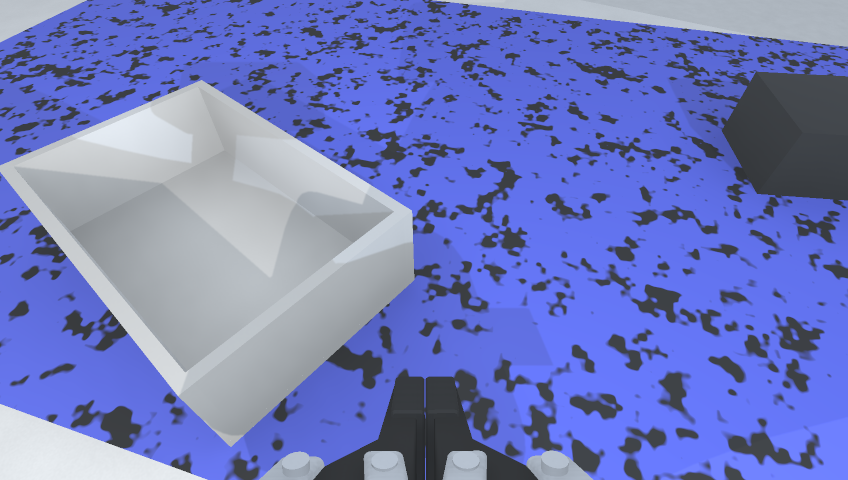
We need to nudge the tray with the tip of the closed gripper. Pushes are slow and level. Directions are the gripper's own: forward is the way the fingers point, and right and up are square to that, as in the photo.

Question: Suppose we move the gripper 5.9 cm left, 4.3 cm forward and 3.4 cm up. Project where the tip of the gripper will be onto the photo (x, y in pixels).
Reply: [246, 252]

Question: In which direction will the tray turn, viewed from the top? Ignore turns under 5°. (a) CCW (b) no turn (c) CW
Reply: b
